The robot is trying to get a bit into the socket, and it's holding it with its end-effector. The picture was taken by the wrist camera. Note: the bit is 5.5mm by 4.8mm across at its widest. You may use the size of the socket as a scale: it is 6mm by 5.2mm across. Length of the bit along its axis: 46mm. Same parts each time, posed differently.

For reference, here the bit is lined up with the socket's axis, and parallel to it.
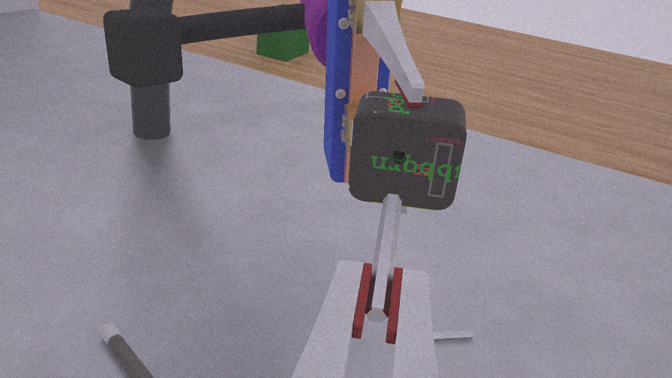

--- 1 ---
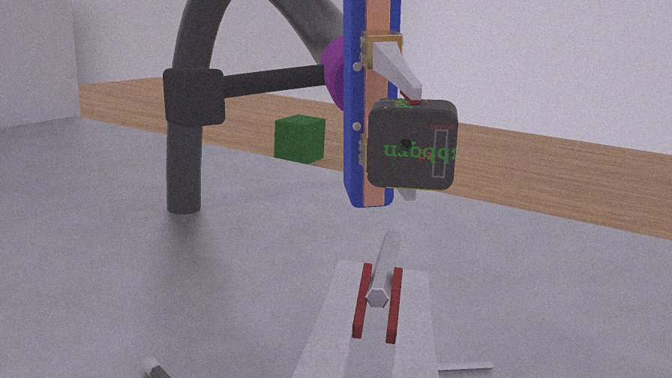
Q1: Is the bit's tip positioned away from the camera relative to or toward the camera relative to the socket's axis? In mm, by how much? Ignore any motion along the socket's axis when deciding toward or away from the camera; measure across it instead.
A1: 5 mm away

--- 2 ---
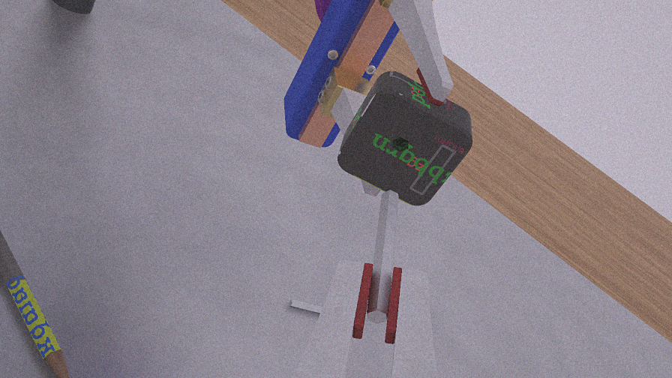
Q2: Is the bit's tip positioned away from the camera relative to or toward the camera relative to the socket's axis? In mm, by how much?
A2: 2 mm away

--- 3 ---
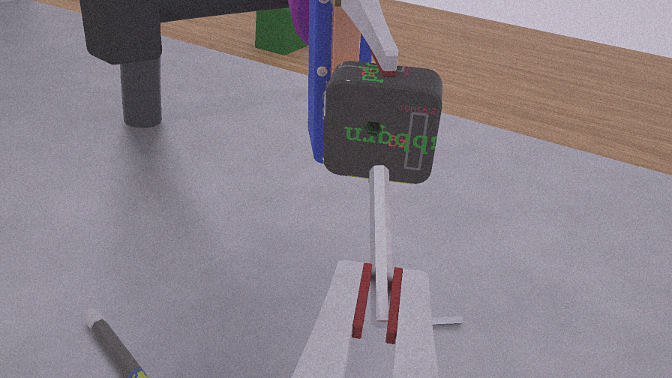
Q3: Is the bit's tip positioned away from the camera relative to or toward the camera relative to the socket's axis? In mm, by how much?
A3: 2 mm toward

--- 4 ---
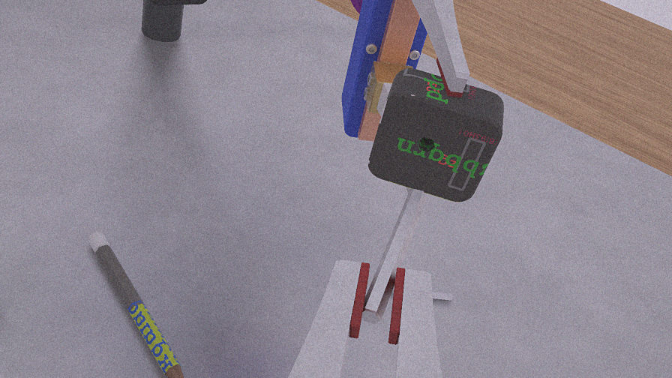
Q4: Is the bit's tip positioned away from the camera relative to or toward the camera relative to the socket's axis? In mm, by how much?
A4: 2 mm away

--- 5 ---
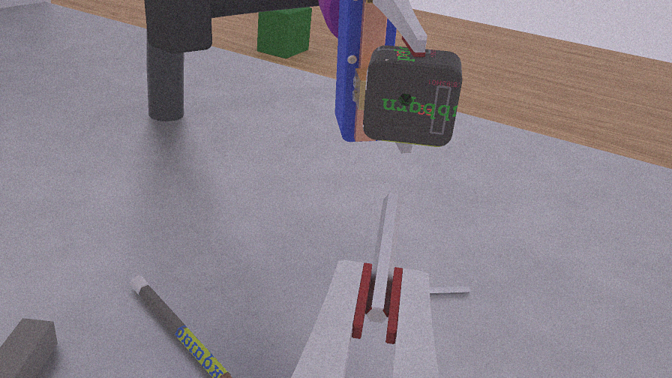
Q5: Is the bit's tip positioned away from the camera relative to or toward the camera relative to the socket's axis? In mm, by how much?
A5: 0 mm

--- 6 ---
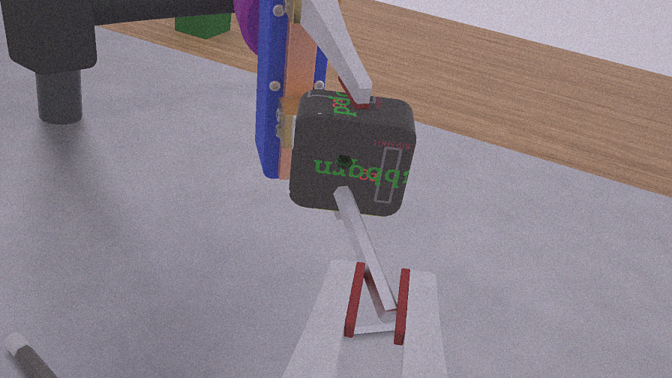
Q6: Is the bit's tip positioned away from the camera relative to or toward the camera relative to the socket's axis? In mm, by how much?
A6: 2 mm away

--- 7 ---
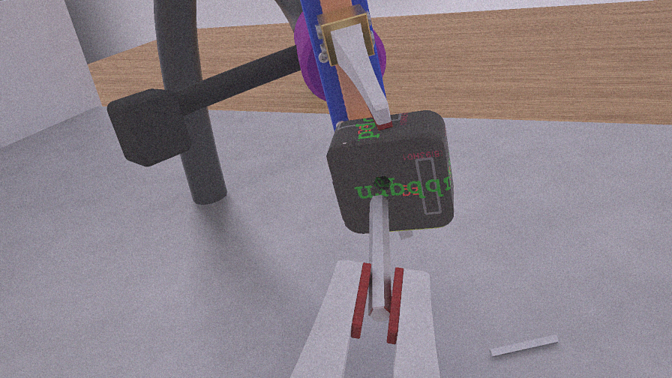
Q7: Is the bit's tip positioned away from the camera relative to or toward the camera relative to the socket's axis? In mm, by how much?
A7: 1 mm toward
